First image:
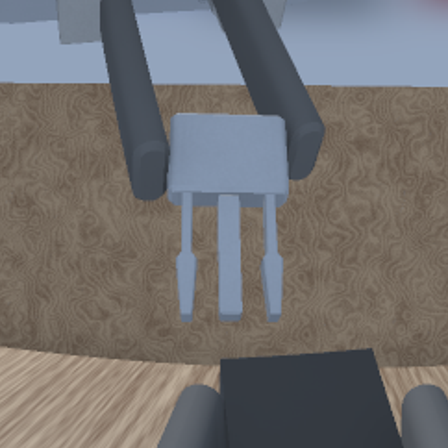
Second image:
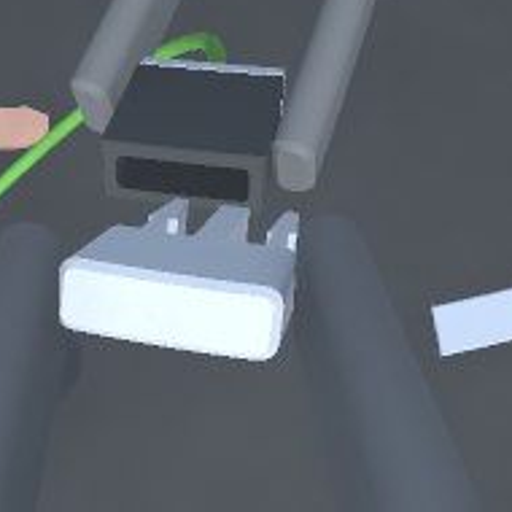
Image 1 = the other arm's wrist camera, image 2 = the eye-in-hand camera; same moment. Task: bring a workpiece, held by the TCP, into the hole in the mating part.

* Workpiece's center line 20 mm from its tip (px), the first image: (228, 223)
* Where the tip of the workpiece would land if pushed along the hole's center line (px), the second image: (246, 176)
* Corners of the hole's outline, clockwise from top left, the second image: (115, 154), (249, 169), (248, 202), (116, 187)

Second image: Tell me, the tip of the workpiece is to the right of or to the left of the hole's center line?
Right

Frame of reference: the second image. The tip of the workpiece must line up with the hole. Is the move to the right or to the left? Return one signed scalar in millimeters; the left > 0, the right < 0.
9.9

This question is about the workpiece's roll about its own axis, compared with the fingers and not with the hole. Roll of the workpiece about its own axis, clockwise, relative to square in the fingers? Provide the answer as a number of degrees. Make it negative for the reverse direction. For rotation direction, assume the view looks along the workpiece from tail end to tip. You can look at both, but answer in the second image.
7
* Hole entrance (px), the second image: (181, 179)

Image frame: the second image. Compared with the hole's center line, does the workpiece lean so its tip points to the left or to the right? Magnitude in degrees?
8° right

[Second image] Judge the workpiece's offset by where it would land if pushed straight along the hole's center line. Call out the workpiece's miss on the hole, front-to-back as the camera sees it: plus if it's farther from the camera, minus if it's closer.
-4.1 mm

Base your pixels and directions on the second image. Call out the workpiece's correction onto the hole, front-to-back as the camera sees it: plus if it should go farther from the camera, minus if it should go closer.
+4.1 mm
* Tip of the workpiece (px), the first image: (230, 318)
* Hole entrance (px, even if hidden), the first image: (294, 372)
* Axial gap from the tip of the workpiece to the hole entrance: 12.5 mm

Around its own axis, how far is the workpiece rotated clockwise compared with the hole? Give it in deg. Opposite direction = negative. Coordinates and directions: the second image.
0
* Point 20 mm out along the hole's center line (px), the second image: (154, 256)

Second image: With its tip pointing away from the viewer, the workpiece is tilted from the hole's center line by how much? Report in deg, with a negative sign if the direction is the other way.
25

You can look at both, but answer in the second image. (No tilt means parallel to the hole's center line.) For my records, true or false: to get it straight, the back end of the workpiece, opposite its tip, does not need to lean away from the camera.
False
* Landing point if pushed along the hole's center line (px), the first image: (236, 369)
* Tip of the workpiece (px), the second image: (234, 223)
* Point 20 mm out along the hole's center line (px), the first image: (278, 294)
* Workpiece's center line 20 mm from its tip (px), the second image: (208, 257)
